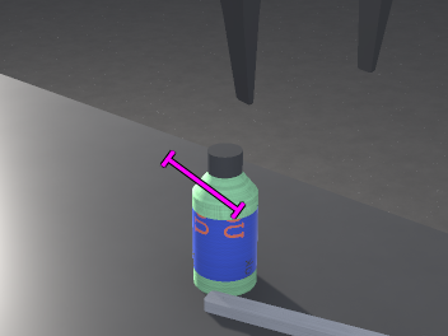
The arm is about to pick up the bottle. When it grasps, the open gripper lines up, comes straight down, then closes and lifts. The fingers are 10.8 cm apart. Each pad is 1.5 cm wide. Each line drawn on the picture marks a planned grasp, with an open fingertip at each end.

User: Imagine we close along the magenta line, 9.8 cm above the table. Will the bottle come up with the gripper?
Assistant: No
